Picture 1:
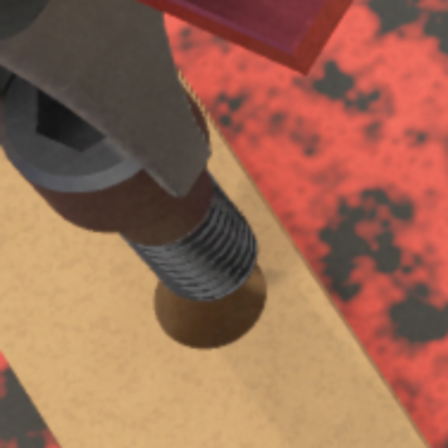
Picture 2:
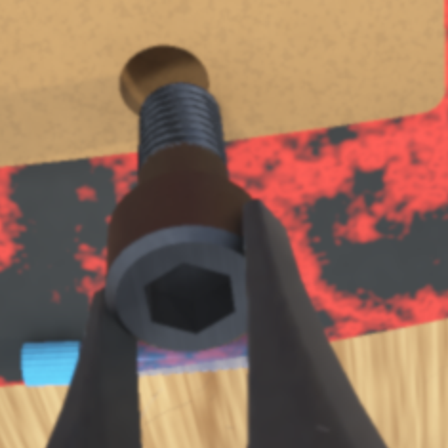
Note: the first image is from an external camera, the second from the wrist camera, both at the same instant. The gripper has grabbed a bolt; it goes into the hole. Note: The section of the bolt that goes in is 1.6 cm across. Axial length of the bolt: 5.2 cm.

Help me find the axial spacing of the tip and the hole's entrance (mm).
7

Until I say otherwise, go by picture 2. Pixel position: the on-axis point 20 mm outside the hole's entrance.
(164, 141)

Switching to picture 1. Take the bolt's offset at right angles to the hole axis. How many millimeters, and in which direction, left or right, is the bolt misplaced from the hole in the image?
2 mm, right

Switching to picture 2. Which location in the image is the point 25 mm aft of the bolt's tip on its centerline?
(184, 192)

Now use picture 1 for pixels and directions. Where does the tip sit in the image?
(209, 256)

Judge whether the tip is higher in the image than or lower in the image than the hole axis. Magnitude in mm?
4 mm higher

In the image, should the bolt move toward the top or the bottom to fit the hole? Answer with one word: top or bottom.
bottom

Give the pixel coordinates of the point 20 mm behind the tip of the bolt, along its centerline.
(163, 202)

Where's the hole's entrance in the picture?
(210, 296)

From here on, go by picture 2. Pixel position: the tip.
(179, 116)

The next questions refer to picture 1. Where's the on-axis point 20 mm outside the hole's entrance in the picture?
(167, 245)

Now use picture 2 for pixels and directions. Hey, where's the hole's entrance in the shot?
(164, 84)

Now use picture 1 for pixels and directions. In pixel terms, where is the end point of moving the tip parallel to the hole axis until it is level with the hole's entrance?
(222, 272)

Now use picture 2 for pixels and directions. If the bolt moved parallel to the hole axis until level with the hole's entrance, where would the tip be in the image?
(178, 98)
